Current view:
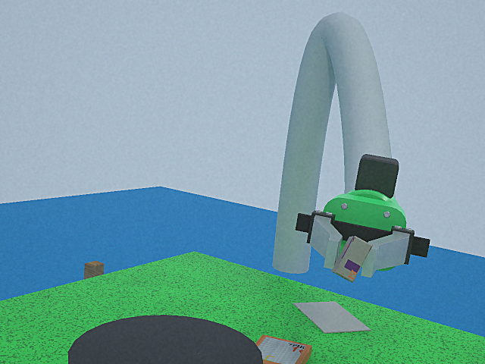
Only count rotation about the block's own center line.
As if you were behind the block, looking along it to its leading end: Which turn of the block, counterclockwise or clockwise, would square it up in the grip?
clockwise
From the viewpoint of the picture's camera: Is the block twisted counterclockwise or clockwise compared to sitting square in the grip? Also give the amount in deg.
clockwise, 16.9°
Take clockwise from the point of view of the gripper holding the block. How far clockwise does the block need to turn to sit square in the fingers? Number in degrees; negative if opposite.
+16.9
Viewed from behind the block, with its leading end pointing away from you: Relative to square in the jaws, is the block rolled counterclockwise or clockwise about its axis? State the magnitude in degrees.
counterclockwise, 16.9°
